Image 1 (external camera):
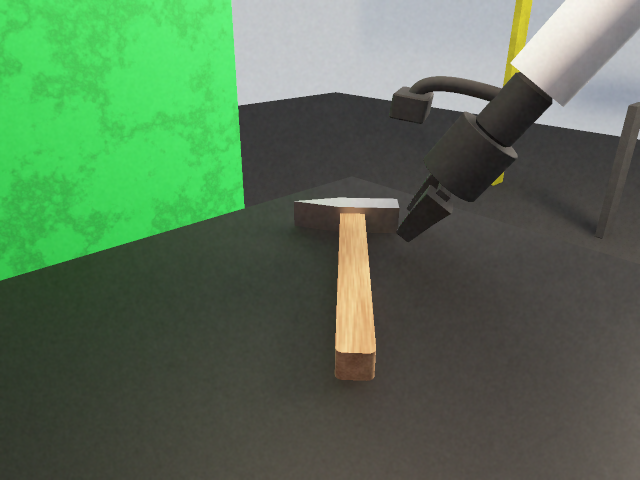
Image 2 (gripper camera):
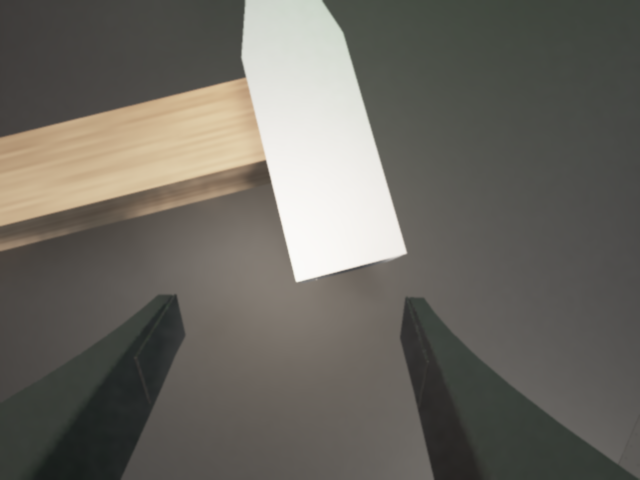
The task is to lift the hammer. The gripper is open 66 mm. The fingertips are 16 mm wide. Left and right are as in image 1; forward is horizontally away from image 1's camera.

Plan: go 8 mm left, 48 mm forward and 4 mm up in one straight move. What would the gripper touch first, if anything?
The hammer
